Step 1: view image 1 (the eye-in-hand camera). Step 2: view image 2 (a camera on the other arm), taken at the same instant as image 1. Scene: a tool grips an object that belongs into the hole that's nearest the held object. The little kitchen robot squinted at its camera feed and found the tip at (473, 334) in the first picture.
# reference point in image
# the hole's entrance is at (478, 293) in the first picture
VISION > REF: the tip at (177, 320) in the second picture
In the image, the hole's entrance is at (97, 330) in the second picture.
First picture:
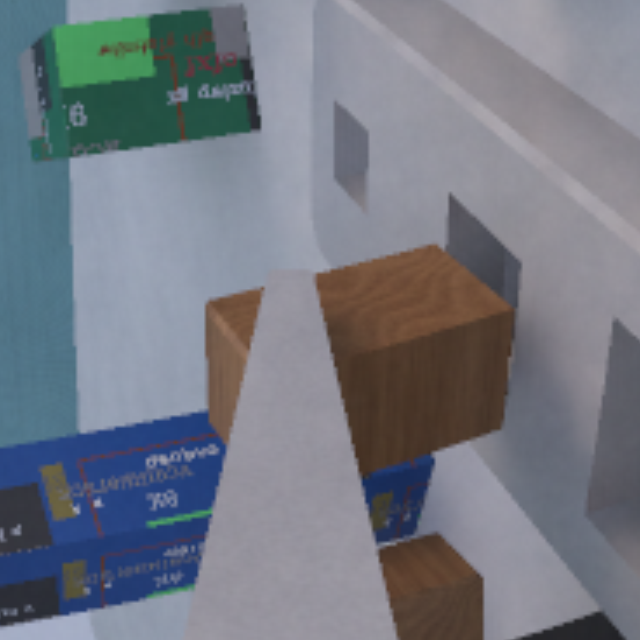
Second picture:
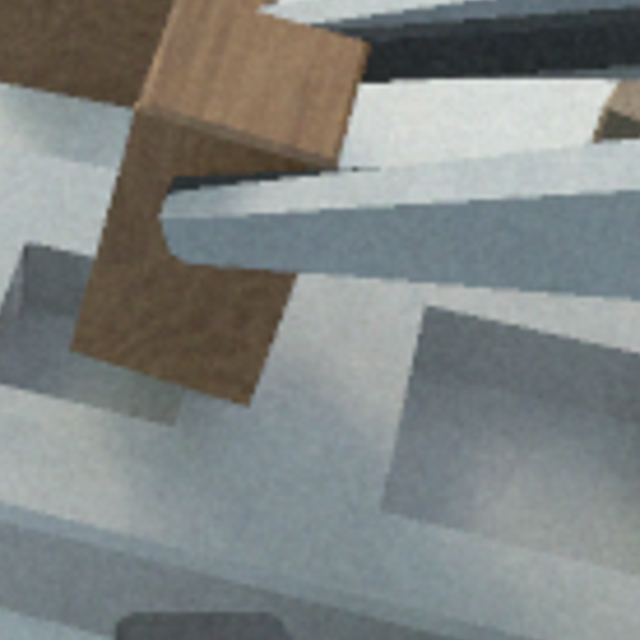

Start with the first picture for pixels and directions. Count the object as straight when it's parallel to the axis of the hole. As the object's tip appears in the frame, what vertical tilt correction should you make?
Tip tilted down
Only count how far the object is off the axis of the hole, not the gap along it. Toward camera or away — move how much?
6.6 mm away from the camera.
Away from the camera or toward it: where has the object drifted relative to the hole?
Toward it
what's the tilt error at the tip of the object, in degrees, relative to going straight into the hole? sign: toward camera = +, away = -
-5°
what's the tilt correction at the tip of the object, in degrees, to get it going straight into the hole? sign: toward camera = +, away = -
+5°
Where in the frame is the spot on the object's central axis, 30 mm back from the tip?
(277, 390)
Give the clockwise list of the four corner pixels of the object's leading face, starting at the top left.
(442, 249), (515, 309), (503, 419), (436, 355)
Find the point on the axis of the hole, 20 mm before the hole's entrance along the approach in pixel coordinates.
(351, 320)
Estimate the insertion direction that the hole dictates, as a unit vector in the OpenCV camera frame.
[0.94, -0.12, 0.32]
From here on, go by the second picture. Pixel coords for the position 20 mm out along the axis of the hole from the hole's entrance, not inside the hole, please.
(113, 198)
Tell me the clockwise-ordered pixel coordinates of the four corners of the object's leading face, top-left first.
(116, 240), (274, 289), (241, 405), (76, 352)
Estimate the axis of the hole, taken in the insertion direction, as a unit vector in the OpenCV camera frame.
[0.00, 0.70, 0.72]
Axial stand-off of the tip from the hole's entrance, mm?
5.2 mm
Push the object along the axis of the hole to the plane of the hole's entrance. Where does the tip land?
(171, 352)
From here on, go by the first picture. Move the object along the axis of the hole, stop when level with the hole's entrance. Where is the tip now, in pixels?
(505, 326)
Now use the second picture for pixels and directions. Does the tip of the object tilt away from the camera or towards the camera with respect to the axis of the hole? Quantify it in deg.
away, 1°
